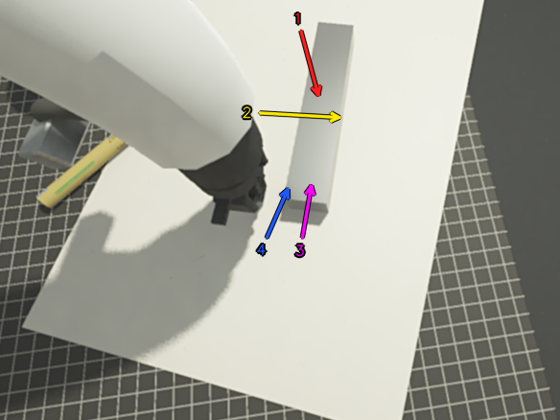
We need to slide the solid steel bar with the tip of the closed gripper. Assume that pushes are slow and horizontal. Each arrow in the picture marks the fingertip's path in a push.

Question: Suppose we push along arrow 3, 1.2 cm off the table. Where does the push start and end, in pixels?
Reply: From (302, 237) to (311, 186)

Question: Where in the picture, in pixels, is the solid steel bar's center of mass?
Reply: (323, 112)

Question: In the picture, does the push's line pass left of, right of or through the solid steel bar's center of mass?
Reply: Through it

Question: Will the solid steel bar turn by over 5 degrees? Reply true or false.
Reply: false
